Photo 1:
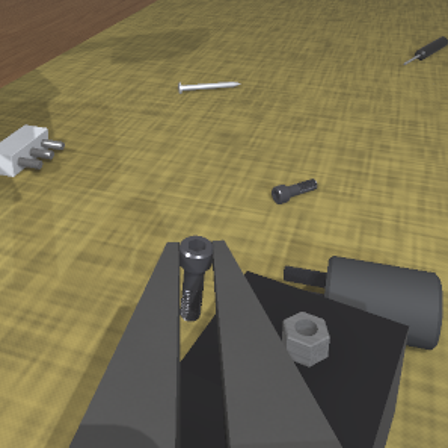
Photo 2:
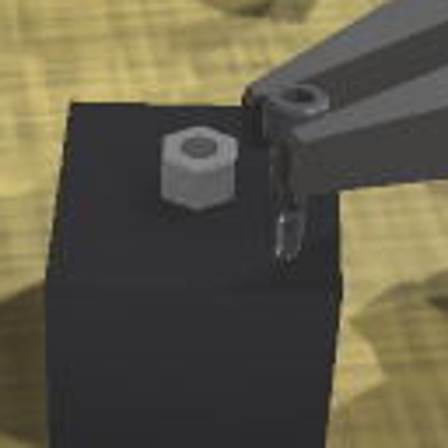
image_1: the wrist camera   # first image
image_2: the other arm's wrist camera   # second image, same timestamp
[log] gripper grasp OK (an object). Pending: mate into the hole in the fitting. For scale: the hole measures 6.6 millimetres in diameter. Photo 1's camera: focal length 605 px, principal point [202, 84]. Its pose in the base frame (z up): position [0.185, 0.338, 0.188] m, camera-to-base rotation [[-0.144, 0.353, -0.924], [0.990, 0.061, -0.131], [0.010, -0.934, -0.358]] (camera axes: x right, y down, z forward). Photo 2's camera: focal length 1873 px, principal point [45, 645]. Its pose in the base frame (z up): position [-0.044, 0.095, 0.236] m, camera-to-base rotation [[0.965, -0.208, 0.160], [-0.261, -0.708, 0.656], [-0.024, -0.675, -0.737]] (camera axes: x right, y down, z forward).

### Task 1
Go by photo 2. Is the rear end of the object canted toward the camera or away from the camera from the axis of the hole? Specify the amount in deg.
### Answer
away, 5°
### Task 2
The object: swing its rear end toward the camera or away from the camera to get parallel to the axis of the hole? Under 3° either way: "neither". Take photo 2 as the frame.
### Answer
toward
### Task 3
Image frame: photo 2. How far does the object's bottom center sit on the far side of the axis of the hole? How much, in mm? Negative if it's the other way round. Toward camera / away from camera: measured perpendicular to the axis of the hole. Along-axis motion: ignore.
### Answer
-30.0
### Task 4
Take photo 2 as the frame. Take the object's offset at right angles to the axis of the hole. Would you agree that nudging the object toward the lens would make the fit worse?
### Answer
Yes
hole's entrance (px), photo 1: [306, 327]
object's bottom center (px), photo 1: [190, 314]
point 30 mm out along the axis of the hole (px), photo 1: [314, 238]
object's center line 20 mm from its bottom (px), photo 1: [195, 259]
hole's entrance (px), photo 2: [199, 147]
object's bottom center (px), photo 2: [281, 249]
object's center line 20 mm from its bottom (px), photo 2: [294, 127]
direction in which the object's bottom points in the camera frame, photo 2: [-0.01, 0.74, 0.67]
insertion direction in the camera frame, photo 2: [0.02, 0.68, 0.74]
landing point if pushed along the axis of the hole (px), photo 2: [280, 260]
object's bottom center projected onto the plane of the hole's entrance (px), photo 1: [190, 320]
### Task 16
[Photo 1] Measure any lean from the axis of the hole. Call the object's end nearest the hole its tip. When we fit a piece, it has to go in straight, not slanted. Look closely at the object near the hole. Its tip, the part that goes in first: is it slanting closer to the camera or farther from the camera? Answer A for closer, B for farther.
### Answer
B
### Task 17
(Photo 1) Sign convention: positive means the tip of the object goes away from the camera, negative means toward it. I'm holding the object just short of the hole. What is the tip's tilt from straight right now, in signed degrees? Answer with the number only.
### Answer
4
